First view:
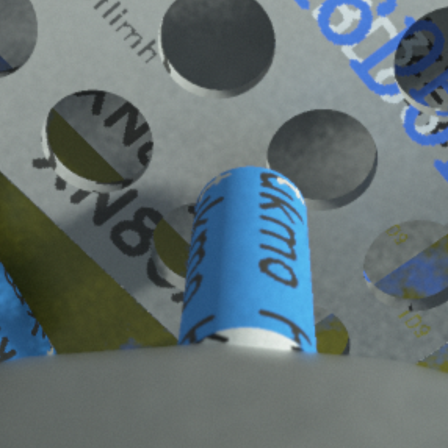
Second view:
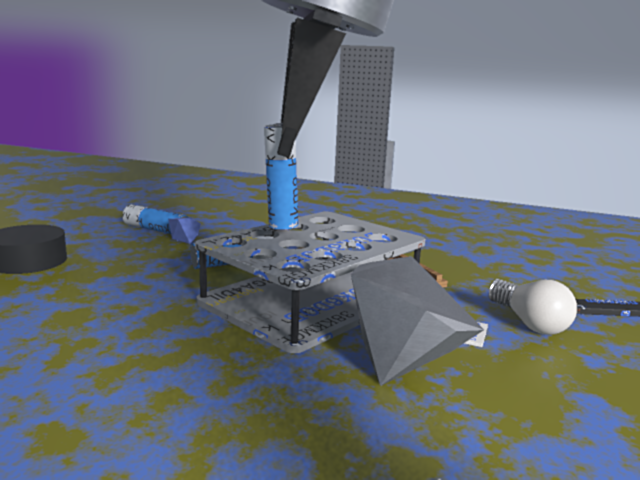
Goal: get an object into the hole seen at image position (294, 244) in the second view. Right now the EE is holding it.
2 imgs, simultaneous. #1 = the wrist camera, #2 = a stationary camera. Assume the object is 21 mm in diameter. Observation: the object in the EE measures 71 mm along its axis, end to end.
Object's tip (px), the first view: [250, 214]
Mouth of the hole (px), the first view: [321, 161]
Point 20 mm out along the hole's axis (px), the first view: [326, 207]
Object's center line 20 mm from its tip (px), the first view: [248, 274]
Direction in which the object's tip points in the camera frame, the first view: [0.01, -0.50, 0.86]
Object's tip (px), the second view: [283, 225]
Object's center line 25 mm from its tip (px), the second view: [282, 190]
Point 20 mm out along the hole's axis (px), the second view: [294, 216]
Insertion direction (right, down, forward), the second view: [-0.04, 0.95, 0.30]
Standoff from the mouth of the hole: 9.8 mm
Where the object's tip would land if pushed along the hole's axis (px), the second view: [283, 238]
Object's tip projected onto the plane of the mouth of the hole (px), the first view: [251, 192]

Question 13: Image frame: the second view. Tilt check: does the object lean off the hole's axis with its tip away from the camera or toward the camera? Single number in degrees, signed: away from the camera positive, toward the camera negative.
1

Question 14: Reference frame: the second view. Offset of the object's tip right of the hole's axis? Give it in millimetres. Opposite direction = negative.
-7.7

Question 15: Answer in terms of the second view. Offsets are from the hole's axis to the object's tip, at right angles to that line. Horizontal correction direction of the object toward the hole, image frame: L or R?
R

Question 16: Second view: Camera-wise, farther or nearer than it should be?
Farther

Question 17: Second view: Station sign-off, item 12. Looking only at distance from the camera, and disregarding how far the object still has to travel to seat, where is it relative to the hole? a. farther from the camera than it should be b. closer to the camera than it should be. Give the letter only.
a
